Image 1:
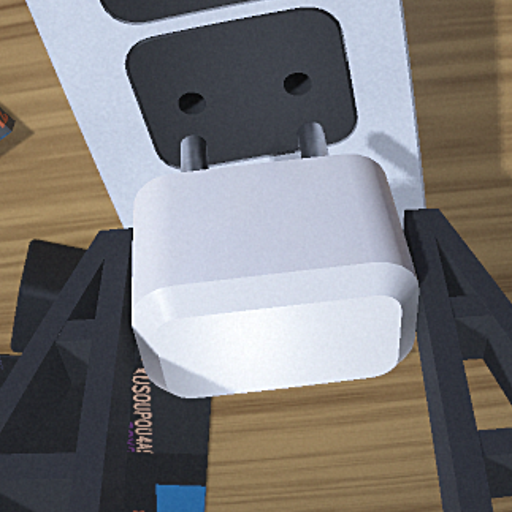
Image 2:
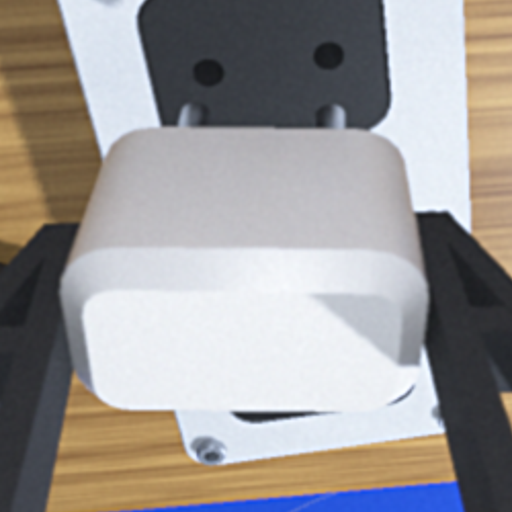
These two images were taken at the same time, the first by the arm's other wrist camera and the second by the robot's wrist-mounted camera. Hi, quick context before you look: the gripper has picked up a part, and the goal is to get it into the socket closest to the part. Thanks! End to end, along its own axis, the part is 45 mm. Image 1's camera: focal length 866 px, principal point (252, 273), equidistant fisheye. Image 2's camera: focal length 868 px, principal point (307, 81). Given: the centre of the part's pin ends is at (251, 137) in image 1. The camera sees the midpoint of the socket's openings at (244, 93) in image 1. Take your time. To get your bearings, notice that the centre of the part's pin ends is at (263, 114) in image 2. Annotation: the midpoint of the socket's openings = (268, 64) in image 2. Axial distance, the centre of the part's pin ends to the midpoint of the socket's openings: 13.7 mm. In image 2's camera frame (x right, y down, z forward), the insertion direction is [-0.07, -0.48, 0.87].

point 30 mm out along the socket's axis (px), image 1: (245, 209)
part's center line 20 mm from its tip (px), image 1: (262, 219)
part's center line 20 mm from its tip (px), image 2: (256, 200)
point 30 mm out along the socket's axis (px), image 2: (276, 175)
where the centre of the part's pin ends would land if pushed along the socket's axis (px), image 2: (261, 69)
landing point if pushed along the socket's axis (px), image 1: (250, 89)

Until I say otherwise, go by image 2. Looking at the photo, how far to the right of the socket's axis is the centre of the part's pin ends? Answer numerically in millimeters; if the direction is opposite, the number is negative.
-1

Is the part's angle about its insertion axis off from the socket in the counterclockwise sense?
No.

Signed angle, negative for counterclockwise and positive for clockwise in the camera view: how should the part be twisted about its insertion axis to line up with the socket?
-8°

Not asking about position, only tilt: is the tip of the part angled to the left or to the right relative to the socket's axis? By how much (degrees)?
4° right

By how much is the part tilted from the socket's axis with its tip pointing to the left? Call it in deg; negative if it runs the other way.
-4

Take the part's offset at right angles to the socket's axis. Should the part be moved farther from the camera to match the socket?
No

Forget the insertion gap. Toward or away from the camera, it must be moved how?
Toward the camera

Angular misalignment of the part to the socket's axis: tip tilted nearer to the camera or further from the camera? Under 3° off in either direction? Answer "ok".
ok

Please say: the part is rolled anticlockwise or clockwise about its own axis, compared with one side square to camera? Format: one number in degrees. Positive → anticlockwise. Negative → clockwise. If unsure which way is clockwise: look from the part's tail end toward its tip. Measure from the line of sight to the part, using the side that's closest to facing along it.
5

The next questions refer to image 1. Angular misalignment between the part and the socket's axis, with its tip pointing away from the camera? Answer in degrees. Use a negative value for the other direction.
1
